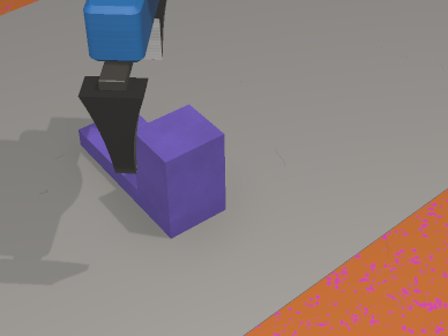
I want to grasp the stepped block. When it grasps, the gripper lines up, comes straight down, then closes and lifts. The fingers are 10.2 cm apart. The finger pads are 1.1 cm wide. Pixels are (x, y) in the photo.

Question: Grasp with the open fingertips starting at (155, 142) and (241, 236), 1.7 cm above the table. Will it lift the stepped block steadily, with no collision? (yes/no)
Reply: yes
